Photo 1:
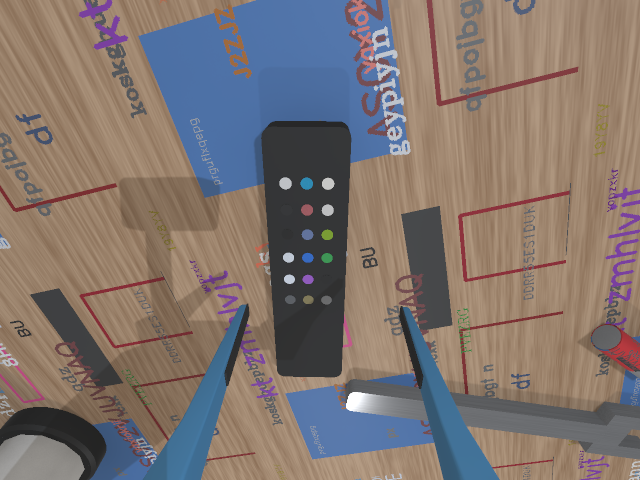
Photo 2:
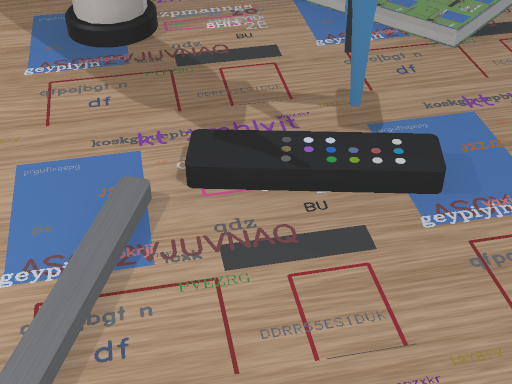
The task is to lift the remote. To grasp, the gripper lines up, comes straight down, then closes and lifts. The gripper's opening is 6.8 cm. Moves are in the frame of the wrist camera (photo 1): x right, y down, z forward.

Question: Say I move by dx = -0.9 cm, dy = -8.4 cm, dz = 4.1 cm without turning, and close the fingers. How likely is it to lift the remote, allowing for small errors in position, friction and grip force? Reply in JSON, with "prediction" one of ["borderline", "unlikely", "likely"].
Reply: {"prediction": "likely"}

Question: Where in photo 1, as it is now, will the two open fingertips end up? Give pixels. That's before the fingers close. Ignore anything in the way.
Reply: [247, 146] and [368, 147]
